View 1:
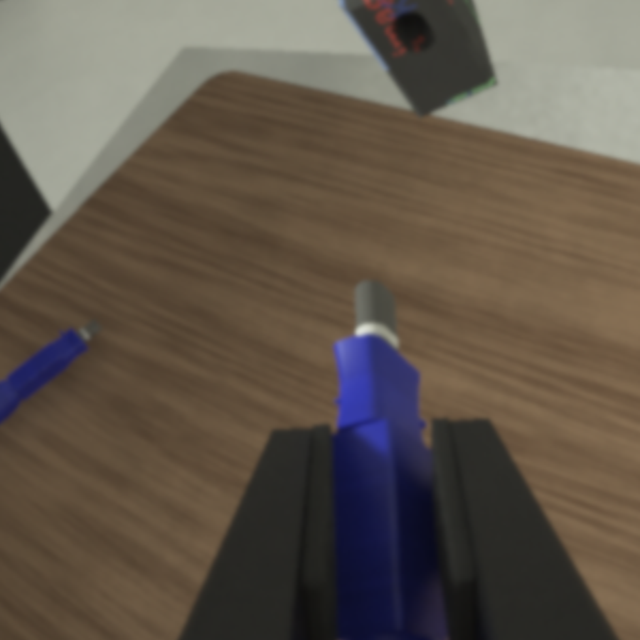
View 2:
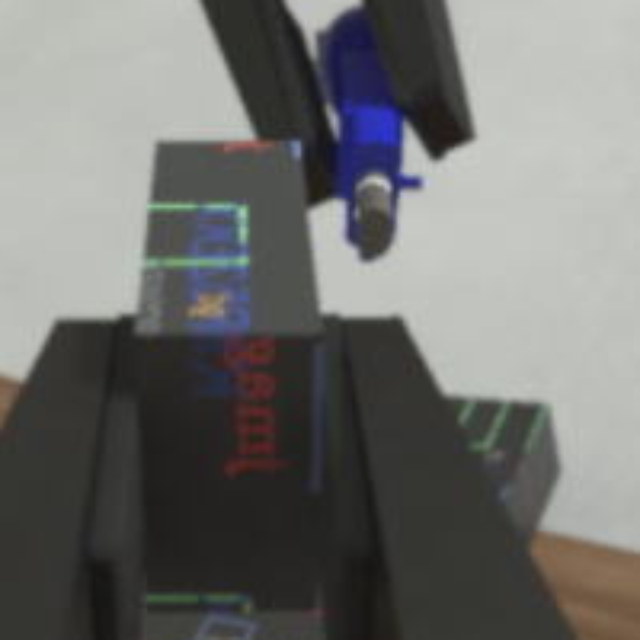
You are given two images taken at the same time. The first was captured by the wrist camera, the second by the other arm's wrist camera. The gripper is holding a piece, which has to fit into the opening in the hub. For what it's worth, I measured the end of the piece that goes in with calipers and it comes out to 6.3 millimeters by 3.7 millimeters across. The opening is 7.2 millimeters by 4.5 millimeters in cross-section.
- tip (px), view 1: (374, 292)
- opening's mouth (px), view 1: (413, 32)
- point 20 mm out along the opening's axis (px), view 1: (437, 145)
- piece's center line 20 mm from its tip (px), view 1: (382, 440)
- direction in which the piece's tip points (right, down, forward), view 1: [-0.05, -0.75, 0.66]
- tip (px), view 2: (374, 233)
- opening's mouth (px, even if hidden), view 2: (226, 224)
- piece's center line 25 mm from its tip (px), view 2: (369, 144)
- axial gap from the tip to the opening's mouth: 2.58 cm
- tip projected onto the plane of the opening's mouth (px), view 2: (400, 356)
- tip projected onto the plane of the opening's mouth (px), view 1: (355, 142)
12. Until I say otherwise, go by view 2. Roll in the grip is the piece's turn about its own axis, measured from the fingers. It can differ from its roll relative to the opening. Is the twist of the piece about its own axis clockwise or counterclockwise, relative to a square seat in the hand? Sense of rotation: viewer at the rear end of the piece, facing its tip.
counterclockwise
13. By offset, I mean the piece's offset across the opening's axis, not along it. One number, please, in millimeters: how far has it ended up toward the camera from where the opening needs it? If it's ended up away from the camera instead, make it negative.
-15.5 mm
